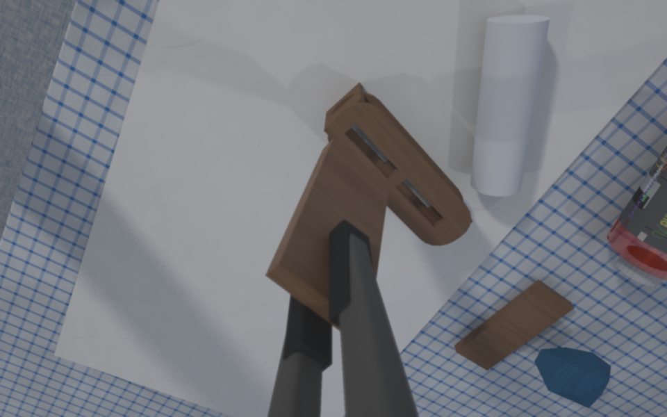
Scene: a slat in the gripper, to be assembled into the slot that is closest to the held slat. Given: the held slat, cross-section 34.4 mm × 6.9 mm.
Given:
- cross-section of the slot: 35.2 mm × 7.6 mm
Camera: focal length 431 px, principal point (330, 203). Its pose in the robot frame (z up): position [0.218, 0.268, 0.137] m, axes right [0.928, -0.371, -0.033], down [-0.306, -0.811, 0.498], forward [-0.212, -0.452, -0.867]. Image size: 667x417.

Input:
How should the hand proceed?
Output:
Tilt the slat's back end 9° right, pivoting on its tip. Roll it 6° clockwise, as seen from its back end. Shift the slat 8 mm right and 7 mm away from the camera. Then guide it straight in.

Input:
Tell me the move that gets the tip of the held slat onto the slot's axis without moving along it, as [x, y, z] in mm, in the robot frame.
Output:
[6.1, -9.1, 0.0]

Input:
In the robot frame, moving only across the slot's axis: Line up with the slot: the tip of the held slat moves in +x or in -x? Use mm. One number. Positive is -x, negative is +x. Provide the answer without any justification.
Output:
-6

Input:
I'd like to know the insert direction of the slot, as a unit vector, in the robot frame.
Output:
[0.00, 0.00, -1.00]

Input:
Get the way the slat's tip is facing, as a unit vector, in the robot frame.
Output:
[0.15, -0.01, -0.99]
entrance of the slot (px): (372, 152)
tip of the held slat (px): (356, 168)
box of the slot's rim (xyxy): [344, 124, 399, 179]
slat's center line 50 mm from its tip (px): (338, 233)
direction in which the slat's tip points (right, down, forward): [0.18, -0.53, 0.83]
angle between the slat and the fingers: 11°
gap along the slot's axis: 33 mm
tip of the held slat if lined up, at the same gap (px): (375, 180)
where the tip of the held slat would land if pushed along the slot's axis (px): (355, 141)
